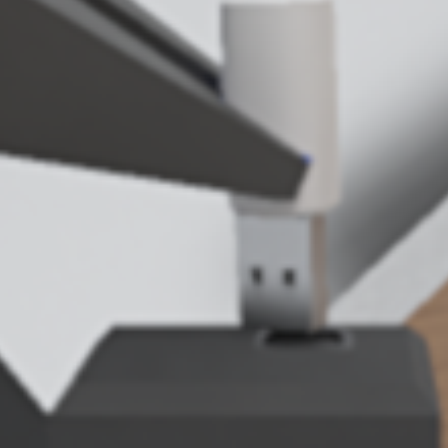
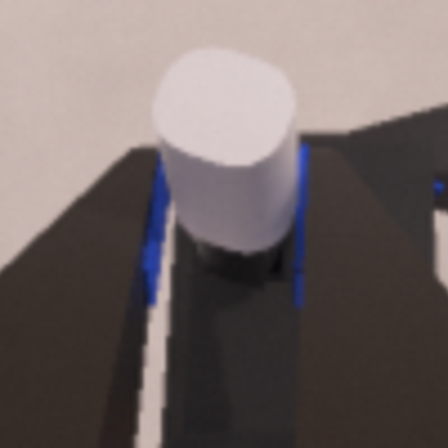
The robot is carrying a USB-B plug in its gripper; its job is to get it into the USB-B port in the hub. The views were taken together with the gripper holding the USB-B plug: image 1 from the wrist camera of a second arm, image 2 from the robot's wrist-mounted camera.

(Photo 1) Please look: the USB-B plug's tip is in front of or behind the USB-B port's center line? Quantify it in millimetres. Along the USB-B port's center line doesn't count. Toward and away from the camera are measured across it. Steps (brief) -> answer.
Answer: Photo 1: tip at [289, 322], USB-B port at [304, 336]
Photo 2: tip at [243, 245], USB-B port at [245, 237]
Let g be the gap along the axis, d the offset away from photo 1's camera, and s the offset to the right in photo 1
s ≈ -1.5 mm
In photo 1 it looks 1.5 mm out along the axis: 0.97 g + 0.25 d = 1.5
In photo 2 it looks -0.3 mm across the axis (right is positive): -0.99 d + 0.14 s = -0.3
Solving: g = 1.5 mm, d = 0.1 mm
Final answer: behind, 0.1 mm

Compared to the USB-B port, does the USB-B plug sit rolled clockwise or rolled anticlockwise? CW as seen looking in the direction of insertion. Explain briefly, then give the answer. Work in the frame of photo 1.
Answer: Across its tip, its midline runs from [254, 319] to [325, 324]
Matched to the USB-B port, that would run from [250, 323] to [327, 321]
So it's rolled about 20° clockwise
Final answer: clockwise

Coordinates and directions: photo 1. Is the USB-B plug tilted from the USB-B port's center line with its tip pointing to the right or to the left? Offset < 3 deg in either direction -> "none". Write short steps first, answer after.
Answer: Tip at [289, 322]
30 mm back along its center line: [278, 23]
If it were straight, that would be at [285, 23]
The difference has a component of 7.3 px to the left
At about 10.27 px/mm, that's 7.3 / 10.27 = 0.7 mm
Its back end leans asin(0.7 / 30) = 1° that way, so its tip points to the right
Final answer: none

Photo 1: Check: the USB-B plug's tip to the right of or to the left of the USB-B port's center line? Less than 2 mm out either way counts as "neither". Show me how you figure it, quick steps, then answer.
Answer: Tip at [289, 322], USB-B port at [304, 336]
Gap along the axis ≈ 1.5 mm
Pushed straight in, it lands at [289, 336]
Its miss has a component of 14.5 px to the left
Scale that way ≈ 9.62 px/mm
Offset = 14.5 / 9.62 = 1.5 mm
Final answer: neither
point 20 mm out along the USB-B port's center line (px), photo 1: [302, 142]
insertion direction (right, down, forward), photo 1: [0.00, 0.95, 0.30]
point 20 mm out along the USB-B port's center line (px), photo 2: [232, 152]
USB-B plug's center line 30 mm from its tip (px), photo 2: [225, 117]
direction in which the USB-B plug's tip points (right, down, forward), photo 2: [-0.03, 0.44, 0.90]
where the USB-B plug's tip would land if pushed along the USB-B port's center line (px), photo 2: [244, 250]

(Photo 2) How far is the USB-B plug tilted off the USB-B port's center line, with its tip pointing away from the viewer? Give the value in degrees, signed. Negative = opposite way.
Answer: 1
